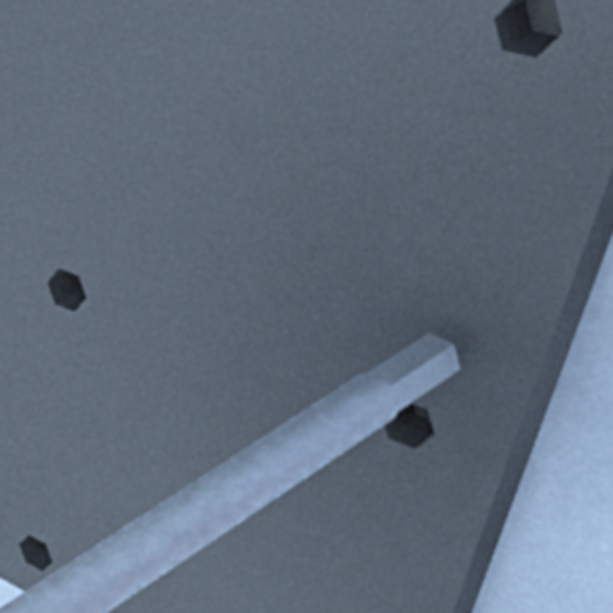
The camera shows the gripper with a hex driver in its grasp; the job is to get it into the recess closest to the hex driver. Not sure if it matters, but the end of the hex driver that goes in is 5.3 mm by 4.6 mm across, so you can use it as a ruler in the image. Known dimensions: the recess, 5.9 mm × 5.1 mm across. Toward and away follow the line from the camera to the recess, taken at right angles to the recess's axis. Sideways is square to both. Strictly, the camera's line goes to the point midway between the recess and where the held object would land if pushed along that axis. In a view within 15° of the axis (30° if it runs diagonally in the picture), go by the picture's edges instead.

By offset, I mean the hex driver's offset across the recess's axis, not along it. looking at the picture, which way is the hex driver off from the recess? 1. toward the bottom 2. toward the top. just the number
2

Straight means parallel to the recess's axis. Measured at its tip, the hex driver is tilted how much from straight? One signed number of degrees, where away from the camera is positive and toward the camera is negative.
-8°

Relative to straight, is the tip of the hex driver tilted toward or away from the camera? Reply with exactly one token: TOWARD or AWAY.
TOWARD

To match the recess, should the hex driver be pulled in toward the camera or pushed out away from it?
Pushed out
